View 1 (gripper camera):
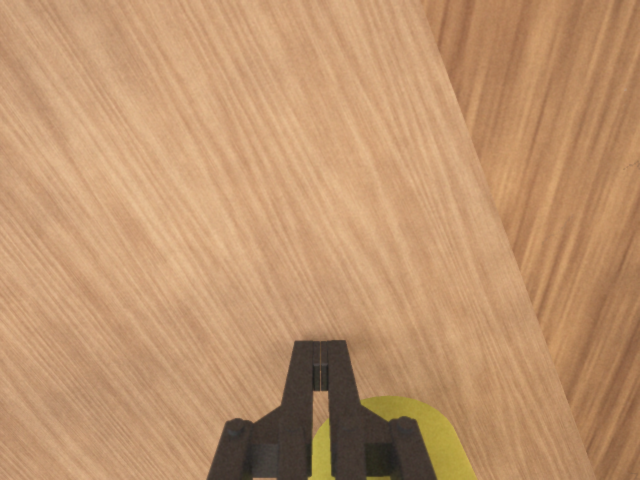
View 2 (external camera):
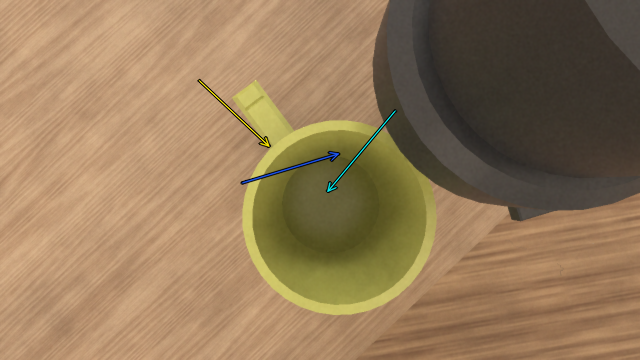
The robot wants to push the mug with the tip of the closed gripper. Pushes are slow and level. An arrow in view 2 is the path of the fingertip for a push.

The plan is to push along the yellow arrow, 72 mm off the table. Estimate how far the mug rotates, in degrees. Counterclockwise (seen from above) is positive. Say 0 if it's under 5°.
0
